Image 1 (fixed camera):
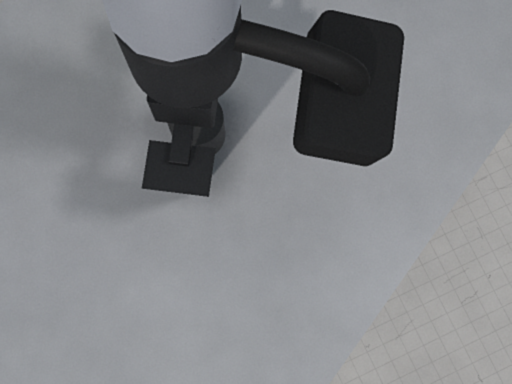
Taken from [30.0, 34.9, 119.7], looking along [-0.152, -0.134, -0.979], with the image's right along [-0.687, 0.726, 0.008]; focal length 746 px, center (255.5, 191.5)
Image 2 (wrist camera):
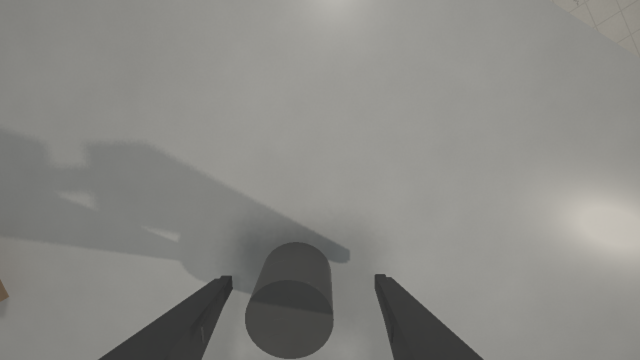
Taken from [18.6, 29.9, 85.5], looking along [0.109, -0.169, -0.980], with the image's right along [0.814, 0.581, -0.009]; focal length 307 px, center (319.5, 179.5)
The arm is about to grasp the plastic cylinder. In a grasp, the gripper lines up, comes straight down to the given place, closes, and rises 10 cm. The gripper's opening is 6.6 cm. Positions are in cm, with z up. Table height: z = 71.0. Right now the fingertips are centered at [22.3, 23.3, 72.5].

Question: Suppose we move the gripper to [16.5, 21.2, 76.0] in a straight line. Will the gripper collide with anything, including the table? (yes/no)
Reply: yes
